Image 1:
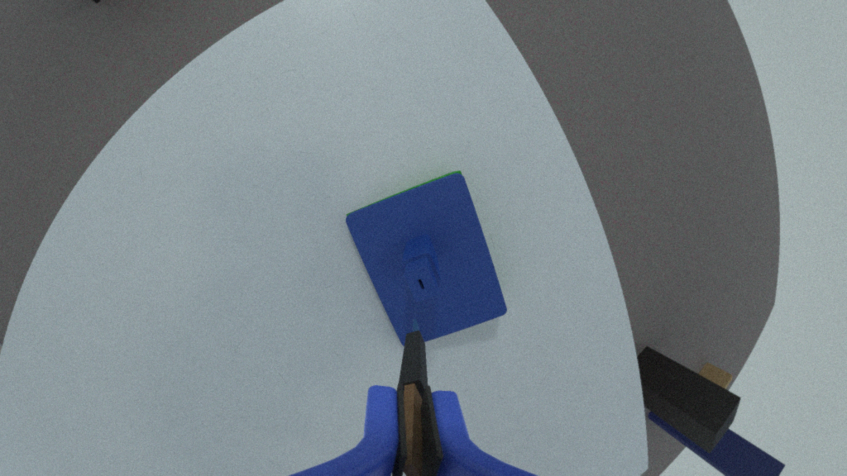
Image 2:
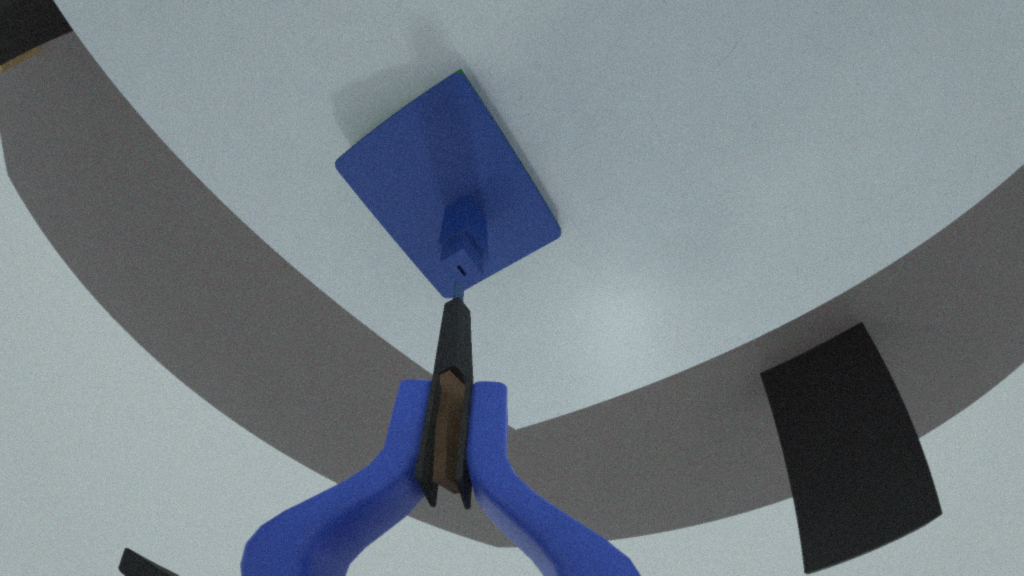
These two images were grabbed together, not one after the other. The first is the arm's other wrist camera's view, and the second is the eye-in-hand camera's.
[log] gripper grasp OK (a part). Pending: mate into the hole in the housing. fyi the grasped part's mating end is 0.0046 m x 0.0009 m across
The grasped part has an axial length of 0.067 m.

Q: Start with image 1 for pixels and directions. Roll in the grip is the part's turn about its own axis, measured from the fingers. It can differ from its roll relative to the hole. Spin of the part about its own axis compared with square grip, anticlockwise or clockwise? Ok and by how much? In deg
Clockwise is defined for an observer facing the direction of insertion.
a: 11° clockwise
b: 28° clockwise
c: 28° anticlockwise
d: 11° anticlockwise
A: c
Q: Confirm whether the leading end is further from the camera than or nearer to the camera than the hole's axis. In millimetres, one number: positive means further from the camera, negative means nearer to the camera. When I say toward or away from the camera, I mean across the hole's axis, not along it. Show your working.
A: Image 1: leading end at [416, 323], hole at [421, 284]
Image 2: leading end at [459, 285], hole at [461, 270]
Let g be the gap along the axis, d the offset away from image 1's camera, and s the offset to the right in image 1
s ≈ -1.6 mm
In image 1 it looks 15.4 mm out along the axis: 0.38 g + 0.92 d + 0.01 s = 15.4
In image 2 it looks 4.8 mm out along the axis: 0.52 g - 0.82 d + 0.24 s = 4.8
Solving: g = 22.0 mm, d = 7.7 mm
Answer: +7.7
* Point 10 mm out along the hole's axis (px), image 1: [421, 293]
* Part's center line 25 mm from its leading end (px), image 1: [414, 361]
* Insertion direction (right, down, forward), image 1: [-0.01, -0.25, 0.97]
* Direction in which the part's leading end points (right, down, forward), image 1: [-0.01, -0.25, 0.97]
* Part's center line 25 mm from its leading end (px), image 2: [455, 338]
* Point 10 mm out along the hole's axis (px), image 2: [460, 285]
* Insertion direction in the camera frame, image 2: [-0.08, -0.56, 0.82]
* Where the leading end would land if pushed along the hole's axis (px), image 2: [461, 252]
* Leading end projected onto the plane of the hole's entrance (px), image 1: [417, 299]
